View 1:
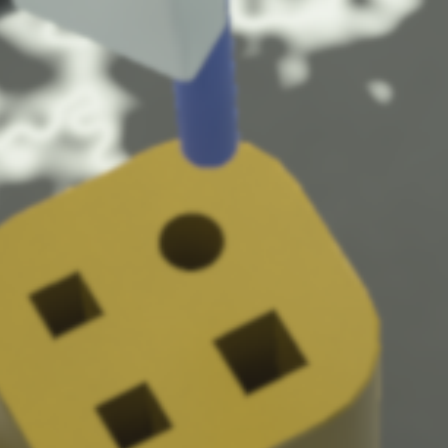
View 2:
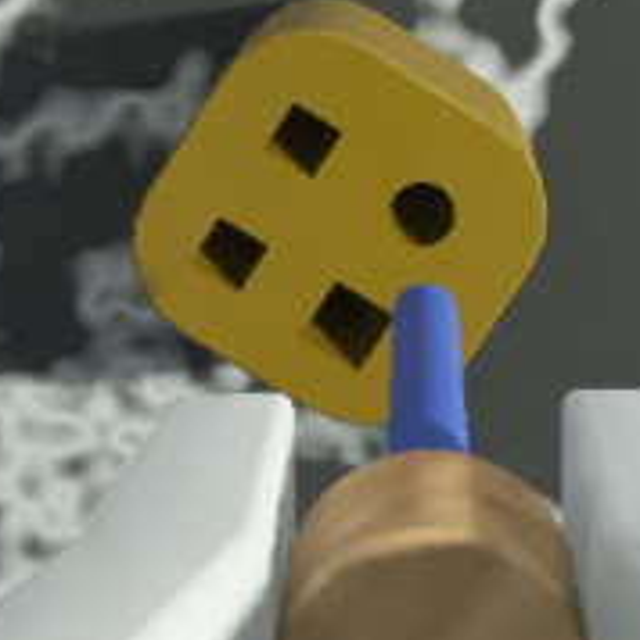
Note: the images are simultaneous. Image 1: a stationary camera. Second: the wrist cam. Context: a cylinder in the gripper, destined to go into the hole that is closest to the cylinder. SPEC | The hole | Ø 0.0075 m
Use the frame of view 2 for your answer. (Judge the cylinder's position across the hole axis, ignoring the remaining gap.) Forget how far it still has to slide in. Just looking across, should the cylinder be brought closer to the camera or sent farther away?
closer

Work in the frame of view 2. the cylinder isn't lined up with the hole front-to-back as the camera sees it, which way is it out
back, away from the camera
